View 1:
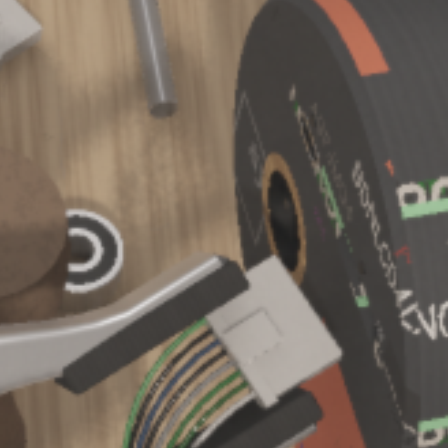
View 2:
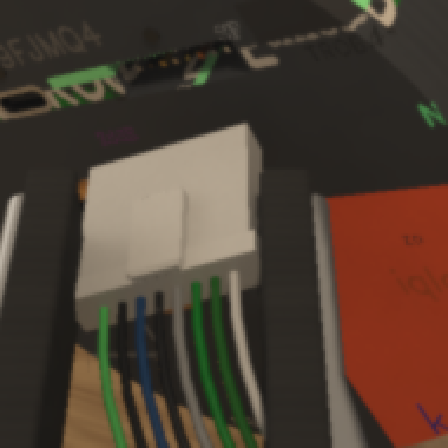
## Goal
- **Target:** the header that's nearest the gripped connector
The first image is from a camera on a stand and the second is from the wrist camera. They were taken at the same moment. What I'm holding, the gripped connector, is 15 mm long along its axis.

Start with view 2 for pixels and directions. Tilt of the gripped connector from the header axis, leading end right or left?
Left
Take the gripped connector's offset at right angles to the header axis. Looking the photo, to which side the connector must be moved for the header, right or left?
Left
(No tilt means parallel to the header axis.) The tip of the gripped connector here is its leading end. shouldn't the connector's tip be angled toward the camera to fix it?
yes
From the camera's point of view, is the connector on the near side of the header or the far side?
The far side.
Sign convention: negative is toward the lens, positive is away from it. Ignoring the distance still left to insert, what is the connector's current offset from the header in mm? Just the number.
4
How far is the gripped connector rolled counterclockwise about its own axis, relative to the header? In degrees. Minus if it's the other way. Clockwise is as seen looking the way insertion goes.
-12
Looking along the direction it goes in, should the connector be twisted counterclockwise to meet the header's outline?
Yes.
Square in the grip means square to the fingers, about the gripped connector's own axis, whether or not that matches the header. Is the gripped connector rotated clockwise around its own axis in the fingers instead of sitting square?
No
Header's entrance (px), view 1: [356, 285]
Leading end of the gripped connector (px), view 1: [308, 307]
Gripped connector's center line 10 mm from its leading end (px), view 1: [254, 340]
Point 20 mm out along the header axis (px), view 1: [231, 307]
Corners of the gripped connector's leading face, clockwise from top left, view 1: [275, 254], [344, 353], [340, 359], [273, 261]
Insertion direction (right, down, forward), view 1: [0.98, -0.18, 0.09]
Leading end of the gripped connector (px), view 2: [175, 157]
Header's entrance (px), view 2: [176, 69]
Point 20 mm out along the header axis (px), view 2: [92, 225]
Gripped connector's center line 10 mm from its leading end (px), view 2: [170, 245]
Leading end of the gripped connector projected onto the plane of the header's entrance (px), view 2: [198, 110]
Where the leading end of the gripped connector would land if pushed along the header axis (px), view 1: [348, 299]
